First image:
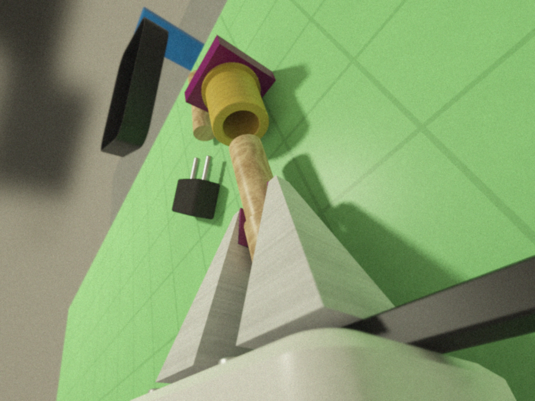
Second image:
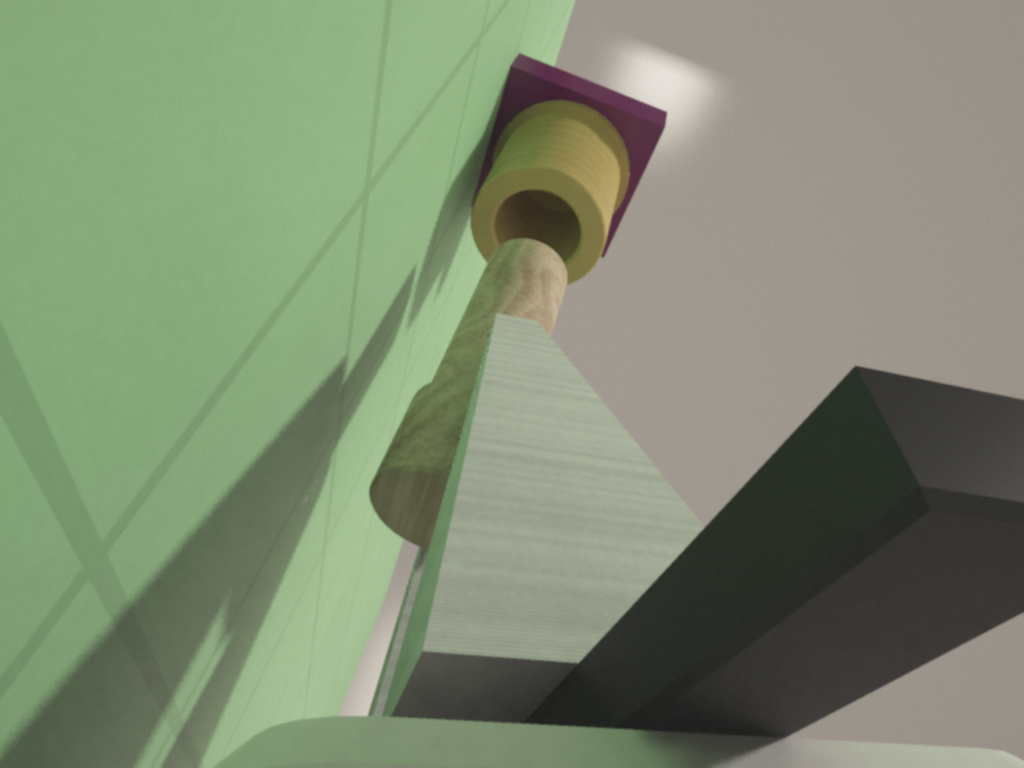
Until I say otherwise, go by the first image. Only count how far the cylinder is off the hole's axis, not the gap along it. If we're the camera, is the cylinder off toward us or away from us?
toward us

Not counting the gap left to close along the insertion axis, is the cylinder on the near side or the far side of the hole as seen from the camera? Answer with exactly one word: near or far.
near

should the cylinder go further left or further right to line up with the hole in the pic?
further right

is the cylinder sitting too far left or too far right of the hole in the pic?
too far left
